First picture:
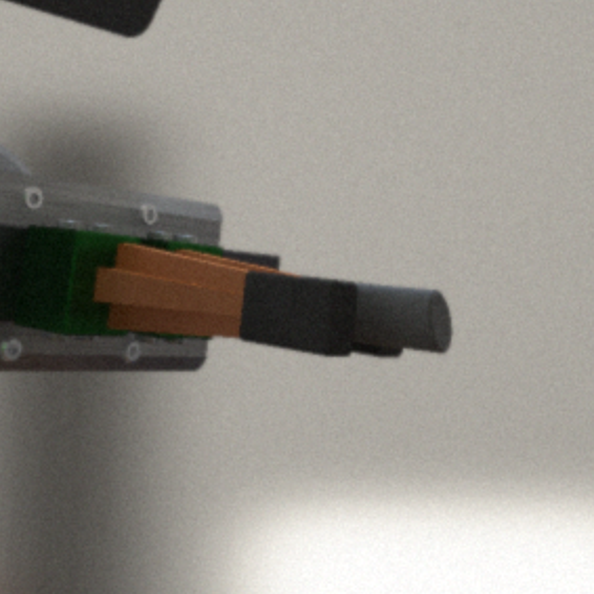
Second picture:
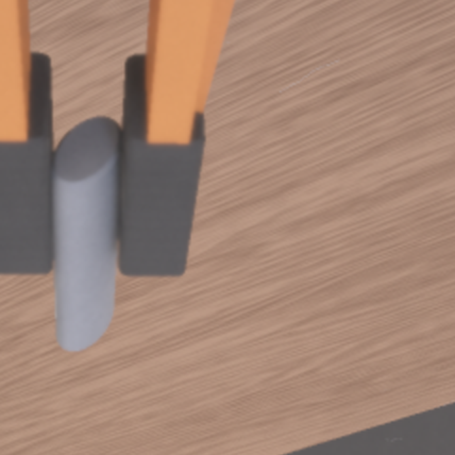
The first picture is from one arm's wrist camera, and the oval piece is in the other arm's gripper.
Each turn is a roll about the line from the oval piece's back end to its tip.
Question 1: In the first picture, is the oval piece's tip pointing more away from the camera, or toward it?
toward

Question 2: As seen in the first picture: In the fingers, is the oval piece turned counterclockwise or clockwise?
counterclockwise
